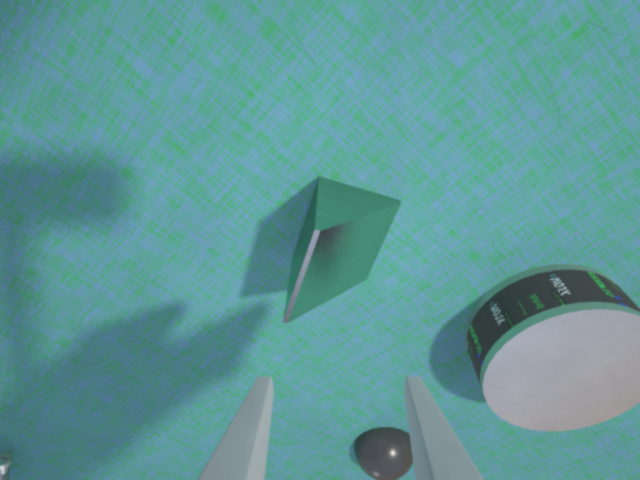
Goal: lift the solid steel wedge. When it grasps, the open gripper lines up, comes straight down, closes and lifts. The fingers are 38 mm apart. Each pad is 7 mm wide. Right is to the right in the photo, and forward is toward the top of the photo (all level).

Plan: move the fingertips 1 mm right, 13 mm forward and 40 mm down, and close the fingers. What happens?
The fingers miss it, and close on air.

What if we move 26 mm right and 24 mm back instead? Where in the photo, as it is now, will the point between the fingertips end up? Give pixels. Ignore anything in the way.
(418, 437)
